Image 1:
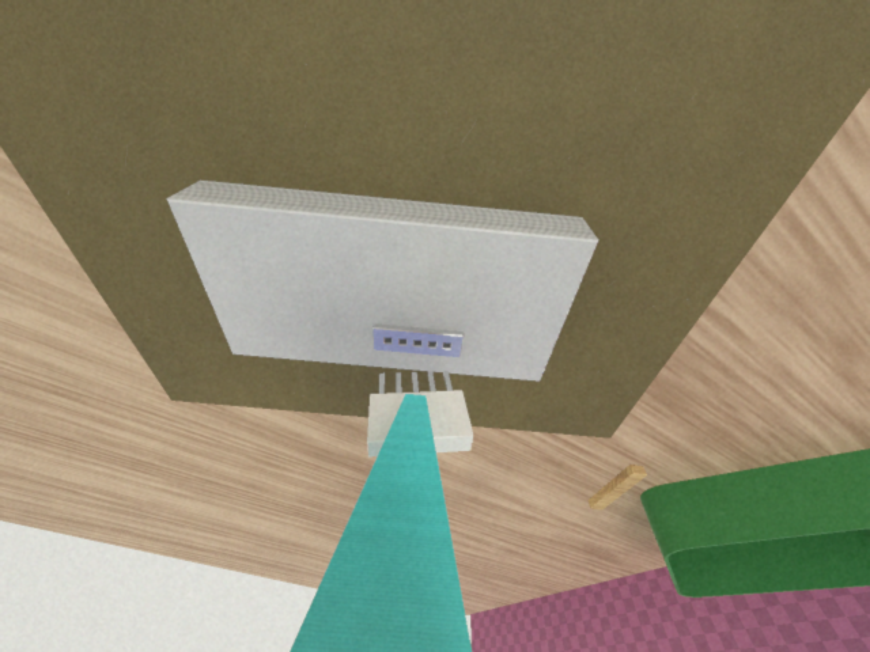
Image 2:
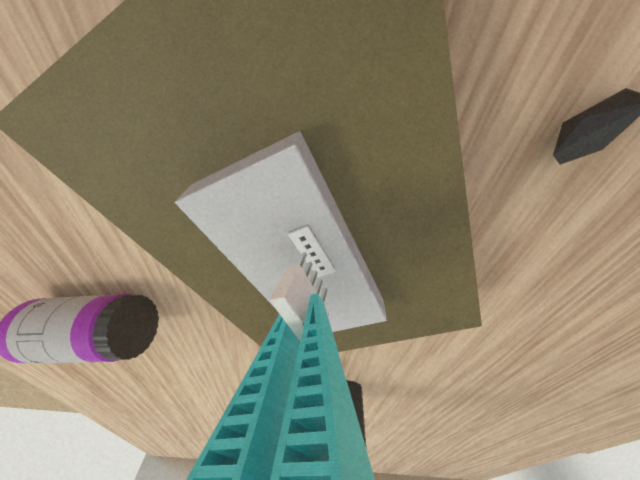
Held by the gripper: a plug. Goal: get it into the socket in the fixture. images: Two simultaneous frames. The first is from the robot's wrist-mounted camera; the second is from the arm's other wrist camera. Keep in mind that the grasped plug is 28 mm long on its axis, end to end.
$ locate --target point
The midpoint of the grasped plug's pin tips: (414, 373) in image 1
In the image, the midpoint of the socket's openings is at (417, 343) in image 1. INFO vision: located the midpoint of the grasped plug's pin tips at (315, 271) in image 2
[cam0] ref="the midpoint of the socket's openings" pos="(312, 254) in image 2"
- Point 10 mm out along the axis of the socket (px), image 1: (414, 364)
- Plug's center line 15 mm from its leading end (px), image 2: (306, 297)
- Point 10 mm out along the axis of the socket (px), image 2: (311, 270)
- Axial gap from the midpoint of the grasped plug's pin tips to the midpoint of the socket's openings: 12 mm
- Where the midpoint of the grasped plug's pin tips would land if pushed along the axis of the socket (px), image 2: (317, 253)
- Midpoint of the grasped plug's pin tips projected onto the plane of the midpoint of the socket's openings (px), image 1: (417, 348)
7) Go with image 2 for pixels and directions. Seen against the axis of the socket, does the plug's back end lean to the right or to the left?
Left
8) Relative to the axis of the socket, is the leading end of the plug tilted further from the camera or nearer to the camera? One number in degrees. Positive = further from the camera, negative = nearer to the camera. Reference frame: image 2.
4
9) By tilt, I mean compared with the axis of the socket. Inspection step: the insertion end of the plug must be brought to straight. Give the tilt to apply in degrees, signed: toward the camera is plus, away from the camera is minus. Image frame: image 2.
4°
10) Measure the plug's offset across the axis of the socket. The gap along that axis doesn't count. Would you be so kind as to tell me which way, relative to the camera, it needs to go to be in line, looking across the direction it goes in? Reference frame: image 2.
Away from the camera
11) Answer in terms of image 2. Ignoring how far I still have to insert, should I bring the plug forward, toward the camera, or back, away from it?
I should bring it back.
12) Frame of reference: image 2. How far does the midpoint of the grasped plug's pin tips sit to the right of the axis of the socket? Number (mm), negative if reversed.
2
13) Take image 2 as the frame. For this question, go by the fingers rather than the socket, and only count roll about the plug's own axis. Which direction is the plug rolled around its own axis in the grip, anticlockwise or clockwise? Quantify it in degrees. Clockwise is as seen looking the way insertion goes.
1 deg anticlockwise
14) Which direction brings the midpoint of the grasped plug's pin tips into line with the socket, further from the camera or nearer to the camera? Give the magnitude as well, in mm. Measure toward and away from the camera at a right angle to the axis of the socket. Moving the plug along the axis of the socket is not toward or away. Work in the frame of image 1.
2 mm nearer
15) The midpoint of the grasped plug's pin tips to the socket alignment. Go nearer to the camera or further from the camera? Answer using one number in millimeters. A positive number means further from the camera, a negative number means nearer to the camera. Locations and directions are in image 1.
-2
